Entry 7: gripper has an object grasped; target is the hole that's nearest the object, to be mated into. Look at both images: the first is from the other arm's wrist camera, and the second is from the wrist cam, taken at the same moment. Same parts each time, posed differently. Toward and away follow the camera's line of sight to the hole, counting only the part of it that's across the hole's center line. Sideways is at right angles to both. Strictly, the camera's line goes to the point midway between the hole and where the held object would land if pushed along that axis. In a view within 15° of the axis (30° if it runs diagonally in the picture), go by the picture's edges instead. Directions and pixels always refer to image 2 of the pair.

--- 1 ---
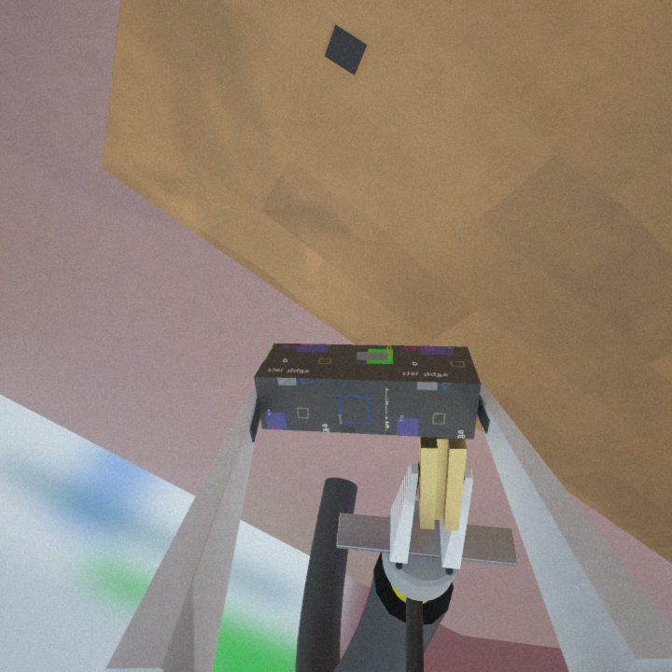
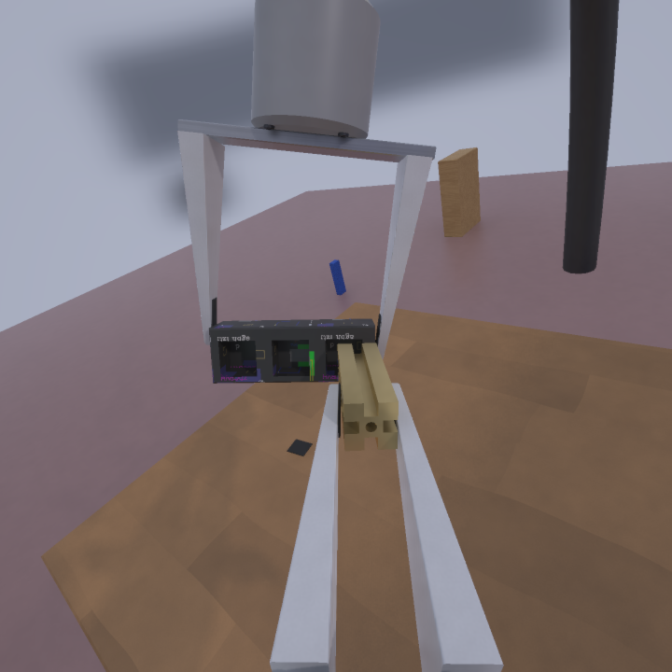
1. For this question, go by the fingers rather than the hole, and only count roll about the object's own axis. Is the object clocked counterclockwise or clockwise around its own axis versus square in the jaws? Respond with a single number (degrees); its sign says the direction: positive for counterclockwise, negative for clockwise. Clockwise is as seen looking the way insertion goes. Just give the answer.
0
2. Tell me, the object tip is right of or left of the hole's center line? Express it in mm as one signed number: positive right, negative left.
6.7
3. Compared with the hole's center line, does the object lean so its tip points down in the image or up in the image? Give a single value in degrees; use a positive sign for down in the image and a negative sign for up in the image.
-8
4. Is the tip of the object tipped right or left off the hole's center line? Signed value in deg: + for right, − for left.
-3
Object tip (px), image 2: (356, 361)
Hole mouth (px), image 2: (344, 357)
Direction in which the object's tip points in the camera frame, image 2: [-0.03, -0.32, 0.95]

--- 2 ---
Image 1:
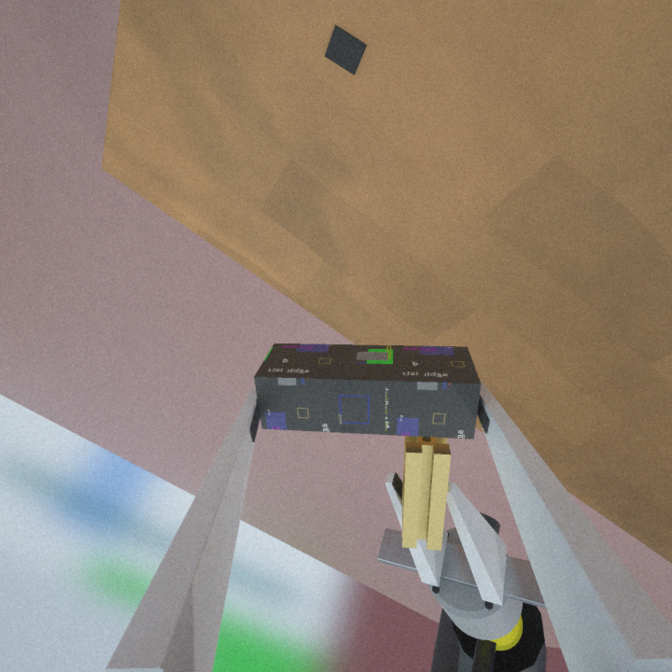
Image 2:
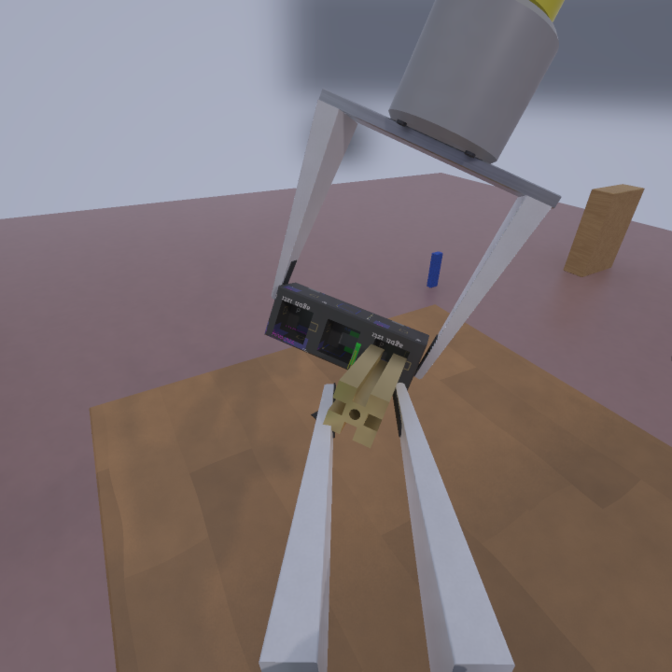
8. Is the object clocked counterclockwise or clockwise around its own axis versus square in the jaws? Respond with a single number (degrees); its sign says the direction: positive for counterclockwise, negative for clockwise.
-21
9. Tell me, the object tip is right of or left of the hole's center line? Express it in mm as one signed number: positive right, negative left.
0.1
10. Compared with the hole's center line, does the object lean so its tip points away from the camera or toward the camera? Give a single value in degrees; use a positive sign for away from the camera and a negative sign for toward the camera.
0
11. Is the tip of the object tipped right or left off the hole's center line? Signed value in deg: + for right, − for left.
0
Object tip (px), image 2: (382, 368)
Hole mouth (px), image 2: (386, 361)
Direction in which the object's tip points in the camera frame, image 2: [0.27, -0.19, 0.94]

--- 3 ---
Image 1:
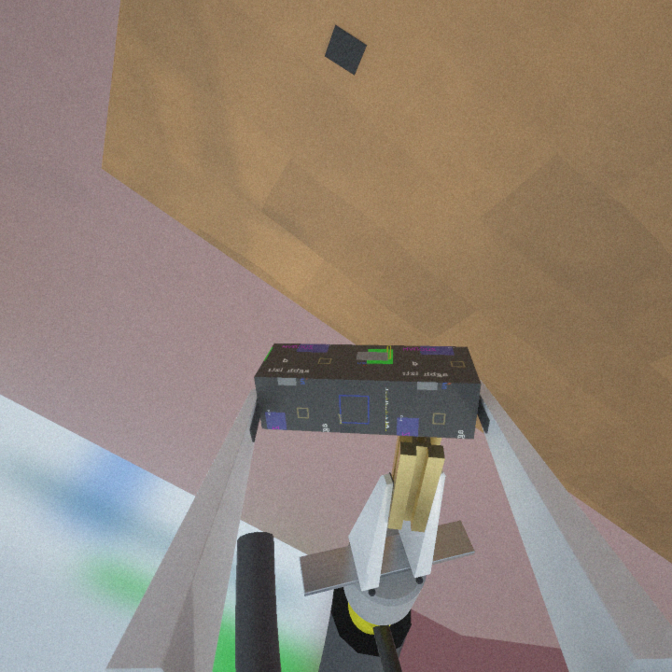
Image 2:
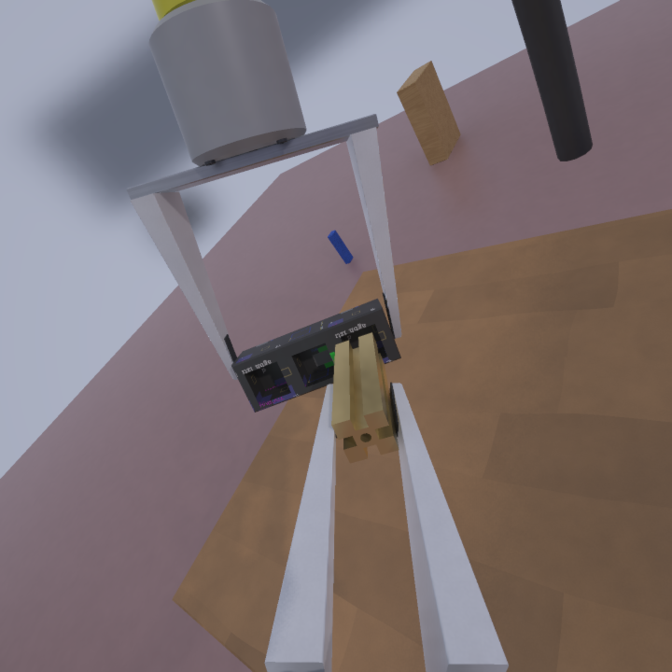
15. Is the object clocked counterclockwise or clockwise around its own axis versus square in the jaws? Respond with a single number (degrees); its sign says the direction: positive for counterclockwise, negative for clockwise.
19
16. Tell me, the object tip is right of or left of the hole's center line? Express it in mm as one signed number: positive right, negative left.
-2.7
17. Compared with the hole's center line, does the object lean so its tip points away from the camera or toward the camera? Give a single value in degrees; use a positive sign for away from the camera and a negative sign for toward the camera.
-11
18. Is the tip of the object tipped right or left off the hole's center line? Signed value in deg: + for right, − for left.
2
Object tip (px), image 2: (360, 354)
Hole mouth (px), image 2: (364, 347)
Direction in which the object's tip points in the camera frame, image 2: [0.02, -0.44, 0.90]
